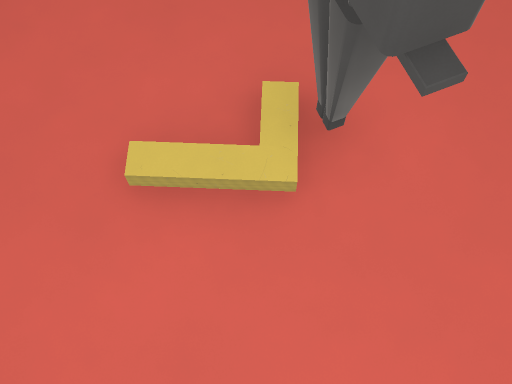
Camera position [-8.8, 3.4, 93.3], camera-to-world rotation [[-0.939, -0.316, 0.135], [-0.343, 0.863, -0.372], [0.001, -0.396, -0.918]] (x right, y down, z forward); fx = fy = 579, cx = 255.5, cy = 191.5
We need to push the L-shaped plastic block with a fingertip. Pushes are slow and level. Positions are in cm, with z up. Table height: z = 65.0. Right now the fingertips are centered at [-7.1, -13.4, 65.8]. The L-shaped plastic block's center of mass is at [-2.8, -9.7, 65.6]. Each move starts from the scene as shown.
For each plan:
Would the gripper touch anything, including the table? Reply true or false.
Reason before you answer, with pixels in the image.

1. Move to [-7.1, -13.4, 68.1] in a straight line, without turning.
Path of the gripper's tip: [329, 116] to [335, 93]
Height above the table: 0.8 cm to 3.1 cm
Nothing is in the way.
Answer: false

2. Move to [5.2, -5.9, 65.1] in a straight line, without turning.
Path of the gripper's tip: [329, 116] to [71, 168]
Height above the table: 0.8 cm to 0.1 cm
After 1.0 cm, a finger hits the L-shaped plastic block at [297, 107].
Answer: true

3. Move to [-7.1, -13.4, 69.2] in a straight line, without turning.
Path of the gripper's tip: [329, 116] to [338, 81]
Height above the table: 0.8 cm to 4.2 cm
Nothing is in the way.
Answer: false

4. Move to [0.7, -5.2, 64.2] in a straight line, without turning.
Path of the gripper's tip: [329, 116] to [144, 211]
Height above the table: 0.8 cm to -0.8 cm
After 1.2 cm, a finger hits the L-shaped plastic block at [297, 112].
Answer: true

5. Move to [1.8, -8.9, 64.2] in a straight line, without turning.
Path of the gripper's tip: [329, 116] to [153, 148]
Height above the table: 0.8 cm to -0.8 cm
After 1.0 cm, a finger hits the L-shaped plastic block at [297, 106].
Answer: true
